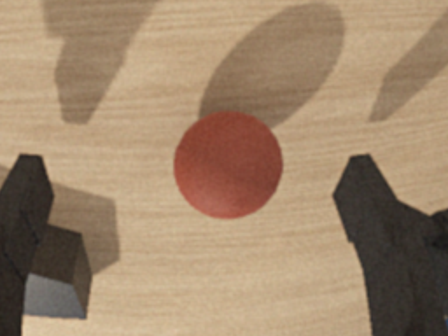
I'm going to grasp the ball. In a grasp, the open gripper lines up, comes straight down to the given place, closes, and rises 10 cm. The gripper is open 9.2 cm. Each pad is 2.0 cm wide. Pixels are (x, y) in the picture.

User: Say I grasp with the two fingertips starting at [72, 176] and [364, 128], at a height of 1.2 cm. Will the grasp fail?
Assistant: No.
